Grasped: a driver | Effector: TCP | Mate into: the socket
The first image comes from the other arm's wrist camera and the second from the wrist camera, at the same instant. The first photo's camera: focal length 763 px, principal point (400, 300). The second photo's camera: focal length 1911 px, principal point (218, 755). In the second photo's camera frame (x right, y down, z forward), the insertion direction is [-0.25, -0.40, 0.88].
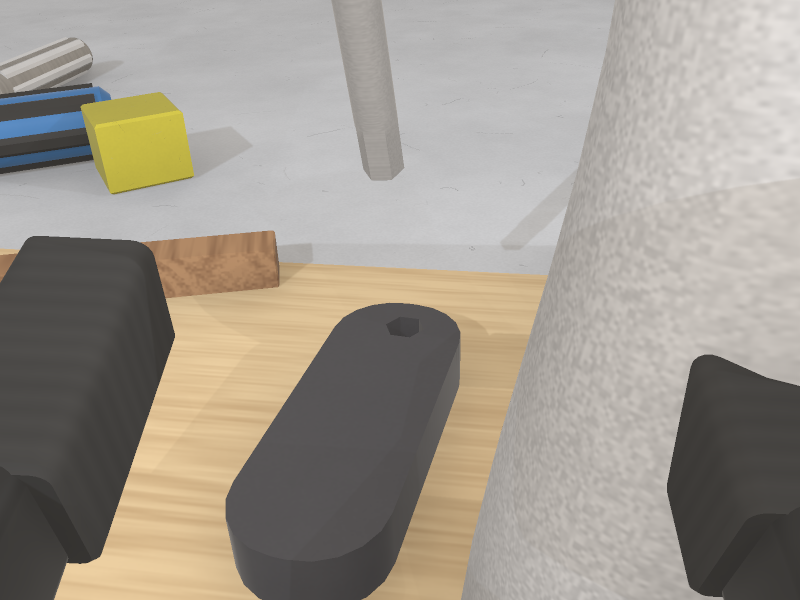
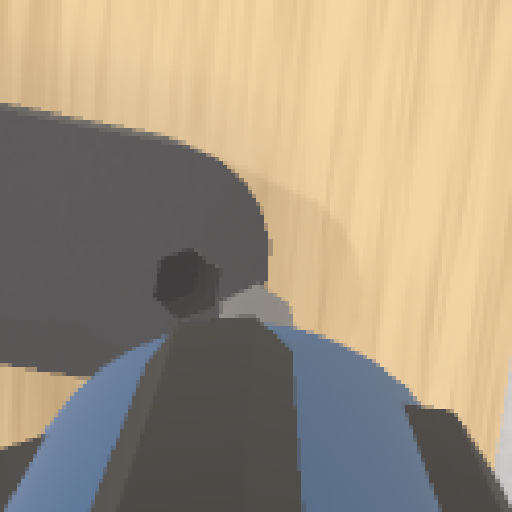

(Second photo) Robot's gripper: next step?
Swing the driver's back end 16.0° to the right and 3.6° toward the bottom of the picture, pivoting on its tip. Twist it 9.3° clockwise, as seen from its back end. Shift the driver 2 mm to the right and 2 mm toward the bottom of the picture. Then guide it straight in.
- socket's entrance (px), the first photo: (404, 326)
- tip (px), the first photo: (384, 170)
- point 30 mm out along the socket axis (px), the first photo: (399, 182)
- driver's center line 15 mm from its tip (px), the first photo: (371, 93)
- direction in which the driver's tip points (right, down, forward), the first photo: [0.11, 0.68, 0.72]
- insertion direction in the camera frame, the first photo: [0.03, 0.86, 0.51]
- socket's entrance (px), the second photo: (187, 283)
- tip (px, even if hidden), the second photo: (255, 323)
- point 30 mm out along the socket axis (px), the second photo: (265, 342)
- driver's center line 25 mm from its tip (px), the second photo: (253, 370)
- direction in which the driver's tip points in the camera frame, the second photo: [0.03, -0.35, 0.94]
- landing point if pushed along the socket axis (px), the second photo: (170, 260)
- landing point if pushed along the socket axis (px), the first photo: (391, 331)
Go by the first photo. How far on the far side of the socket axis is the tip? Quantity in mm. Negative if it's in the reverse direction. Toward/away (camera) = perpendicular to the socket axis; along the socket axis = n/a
-2
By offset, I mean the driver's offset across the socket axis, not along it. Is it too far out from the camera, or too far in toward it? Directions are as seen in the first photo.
Too far in toward the camera, 2 mm.
